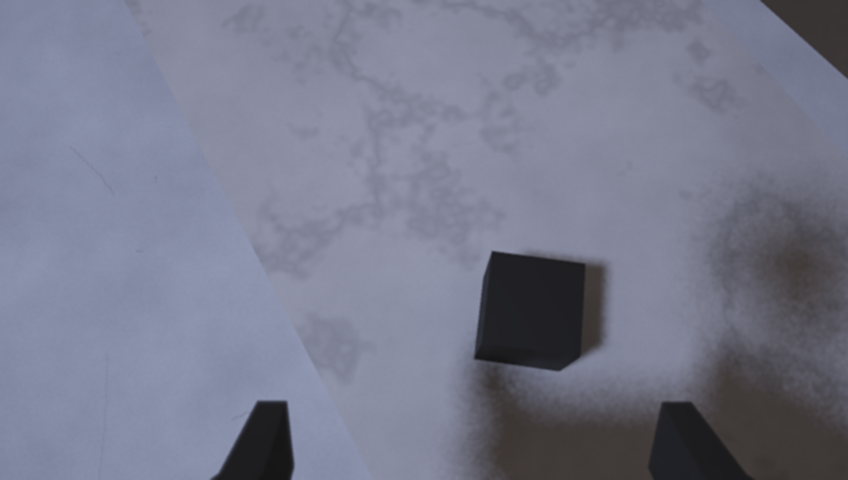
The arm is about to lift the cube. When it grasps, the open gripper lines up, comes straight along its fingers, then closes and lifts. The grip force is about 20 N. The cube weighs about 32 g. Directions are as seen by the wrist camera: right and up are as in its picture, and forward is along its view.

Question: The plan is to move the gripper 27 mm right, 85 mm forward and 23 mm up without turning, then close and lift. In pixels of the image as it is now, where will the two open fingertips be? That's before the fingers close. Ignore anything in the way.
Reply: (422, 292) and (641, 293)

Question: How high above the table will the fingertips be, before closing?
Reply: 30 mm

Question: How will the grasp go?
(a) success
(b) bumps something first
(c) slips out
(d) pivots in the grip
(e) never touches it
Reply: a

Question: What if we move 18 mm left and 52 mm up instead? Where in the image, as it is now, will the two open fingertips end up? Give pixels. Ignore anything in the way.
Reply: (204, 184) and (567, 185)

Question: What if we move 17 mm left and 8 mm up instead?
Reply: (212, 398) and (575, 399)
